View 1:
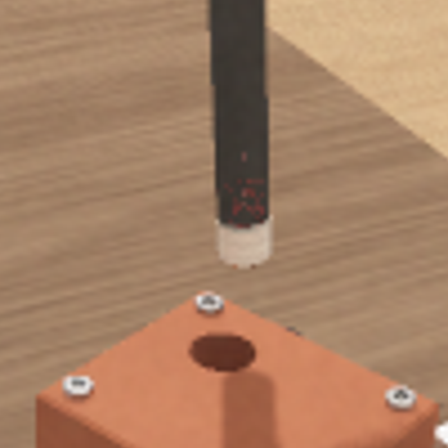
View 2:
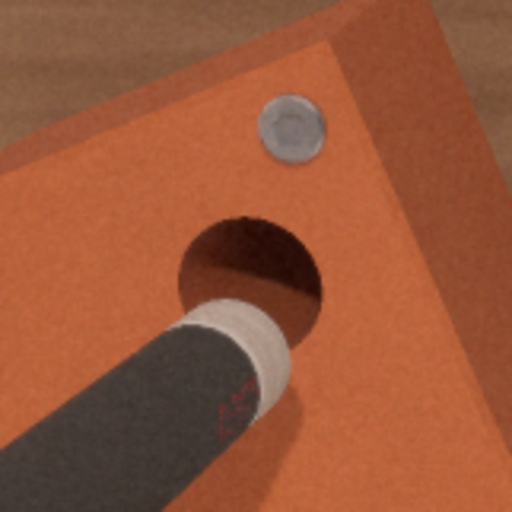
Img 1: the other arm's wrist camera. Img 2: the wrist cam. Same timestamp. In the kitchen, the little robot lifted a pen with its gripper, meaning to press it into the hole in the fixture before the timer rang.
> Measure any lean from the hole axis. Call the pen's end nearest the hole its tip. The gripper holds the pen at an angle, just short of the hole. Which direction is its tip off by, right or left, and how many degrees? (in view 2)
Right, 5 degrees

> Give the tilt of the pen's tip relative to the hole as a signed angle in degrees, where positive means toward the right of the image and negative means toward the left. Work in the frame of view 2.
+5°

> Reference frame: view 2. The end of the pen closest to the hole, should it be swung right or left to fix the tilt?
It should be swung left.

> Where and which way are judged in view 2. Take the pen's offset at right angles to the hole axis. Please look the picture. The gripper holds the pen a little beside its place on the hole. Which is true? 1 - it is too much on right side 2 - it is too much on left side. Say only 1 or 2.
1

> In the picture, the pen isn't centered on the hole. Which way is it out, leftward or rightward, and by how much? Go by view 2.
Rightward, 3.2 mm

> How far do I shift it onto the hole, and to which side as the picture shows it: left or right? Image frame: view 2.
3.2 mm to the left
